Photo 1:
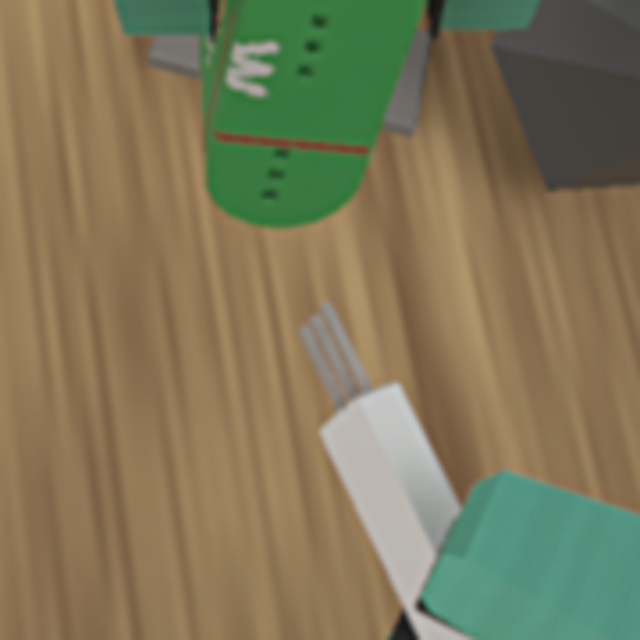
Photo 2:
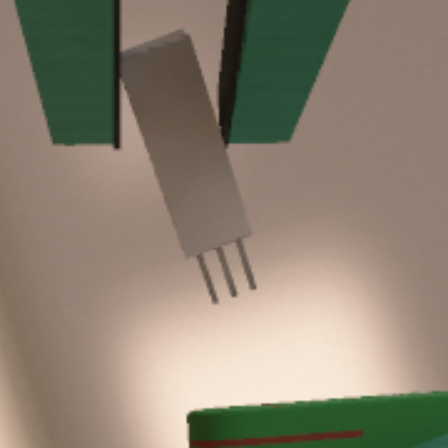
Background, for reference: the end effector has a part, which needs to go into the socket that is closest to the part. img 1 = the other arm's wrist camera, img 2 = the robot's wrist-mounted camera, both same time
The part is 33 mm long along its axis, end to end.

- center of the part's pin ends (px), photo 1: (312, 316)
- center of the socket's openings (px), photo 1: (275, 175)
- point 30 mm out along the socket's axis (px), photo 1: (299, 487)
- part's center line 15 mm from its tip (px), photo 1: (398, 491)
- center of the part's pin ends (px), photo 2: (234, 295)
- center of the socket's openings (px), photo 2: (240, 407)
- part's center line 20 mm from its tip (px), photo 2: (186, 151)
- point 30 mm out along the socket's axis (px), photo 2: (224, 174)
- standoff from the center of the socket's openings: 14 mm
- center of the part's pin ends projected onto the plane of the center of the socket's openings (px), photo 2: (242, 408)
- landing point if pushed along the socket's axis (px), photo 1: (300, 178)
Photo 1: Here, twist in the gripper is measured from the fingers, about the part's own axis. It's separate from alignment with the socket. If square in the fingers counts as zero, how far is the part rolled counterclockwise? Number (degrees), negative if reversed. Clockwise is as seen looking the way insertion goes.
5.6
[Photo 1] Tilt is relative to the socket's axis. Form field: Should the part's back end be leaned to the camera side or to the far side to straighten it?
The back end should be leaned 25.3° to the camera side.
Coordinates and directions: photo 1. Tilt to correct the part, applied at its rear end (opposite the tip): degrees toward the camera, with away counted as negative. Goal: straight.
25.3°
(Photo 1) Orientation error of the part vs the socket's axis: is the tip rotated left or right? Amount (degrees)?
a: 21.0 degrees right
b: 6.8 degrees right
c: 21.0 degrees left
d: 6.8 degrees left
c
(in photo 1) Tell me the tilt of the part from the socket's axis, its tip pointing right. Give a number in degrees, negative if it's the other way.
-21.0
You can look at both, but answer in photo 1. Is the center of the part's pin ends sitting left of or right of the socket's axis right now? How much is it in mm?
2 mm right
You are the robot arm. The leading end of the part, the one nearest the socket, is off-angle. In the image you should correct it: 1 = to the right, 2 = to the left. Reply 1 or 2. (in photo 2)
2
